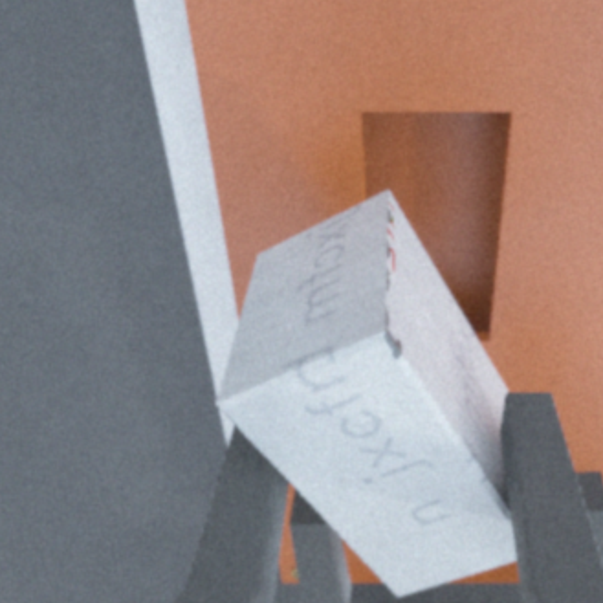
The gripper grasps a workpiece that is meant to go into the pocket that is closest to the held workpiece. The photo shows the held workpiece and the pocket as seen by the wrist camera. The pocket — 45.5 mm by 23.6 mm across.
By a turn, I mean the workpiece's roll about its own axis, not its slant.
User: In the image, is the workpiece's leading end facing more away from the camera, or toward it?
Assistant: Away
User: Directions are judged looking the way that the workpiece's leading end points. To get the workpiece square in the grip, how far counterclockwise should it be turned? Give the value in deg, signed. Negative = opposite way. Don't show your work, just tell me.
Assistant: -28
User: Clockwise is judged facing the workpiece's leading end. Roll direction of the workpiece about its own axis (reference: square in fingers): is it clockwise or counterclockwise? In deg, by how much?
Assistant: Clockwise, 28 degrees
